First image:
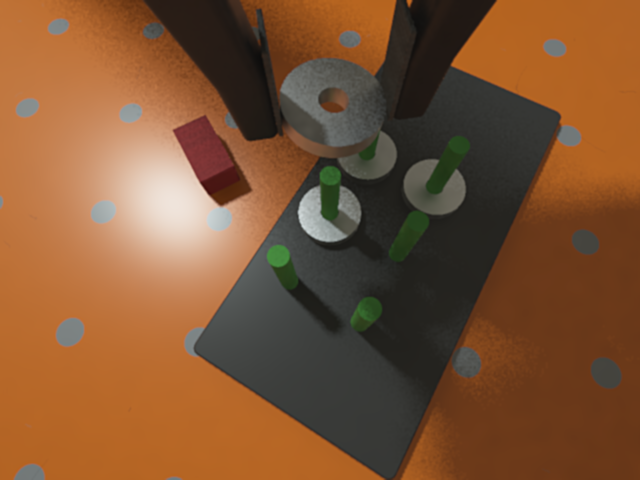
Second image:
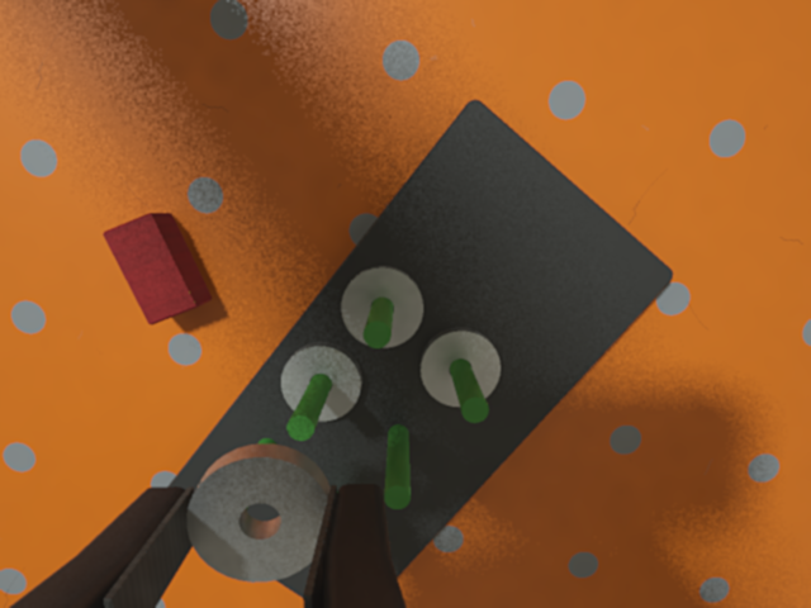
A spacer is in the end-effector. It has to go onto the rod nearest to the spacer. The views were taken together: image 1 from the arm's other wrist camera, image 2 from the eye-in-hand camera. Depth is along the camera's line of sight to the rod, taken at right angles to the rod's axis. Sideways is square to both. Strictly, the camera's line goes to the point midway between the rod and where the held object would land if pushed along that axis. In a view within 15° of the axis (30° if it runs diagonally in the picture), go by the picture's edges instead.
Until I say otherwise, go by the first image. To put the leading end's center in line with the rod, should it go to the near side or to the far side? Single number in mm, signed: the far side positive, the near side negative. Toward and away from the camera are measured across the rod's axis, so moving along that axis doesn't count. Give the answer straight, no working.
0.0
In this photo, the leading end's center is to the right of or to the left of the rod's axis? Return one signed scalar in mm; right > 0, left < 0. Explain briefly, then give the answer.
Leading end at [331, 114], rod at [330, 175]
Gap along the axis ≈ 32.2 mm
Pushed straight on, it lands at [330, 175]
Its miss has a component of 0.2 px left
Scale that way ≈ 3.0 px/mm
Offset = 0.2 / 3.0 = 0.1 mm
Final answer: -0.1
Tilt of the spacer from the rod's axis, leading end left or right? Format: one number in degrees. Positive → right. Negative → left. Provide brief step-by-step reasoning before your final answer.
Leading end at [331, 114]
10 mm back along its center line: [336, 85]
If it were straight, that would be at [331, 86]
The difference has a component of 4.6 px right
At about 4.41 px/mm, that's 4.6 / 4.41 = 1.0 mm
Its rear end leans asin(1.0 / 10) = 6° that way, so its leading end points left
Final answer: -6
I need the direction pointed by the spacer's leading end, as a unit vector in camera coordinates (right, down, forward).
[-0.09, 0.33, 0.94]
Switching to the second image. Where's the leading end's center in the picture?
[265, 504]
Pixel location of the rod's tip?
[300, 428]
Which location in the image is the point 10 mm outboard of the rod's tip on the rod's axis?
[291, 447]
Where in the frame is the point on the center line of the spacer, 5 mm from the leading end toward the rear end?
[260, 520]
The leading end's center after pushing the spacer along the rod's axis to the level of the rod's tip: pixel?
[300, 428]
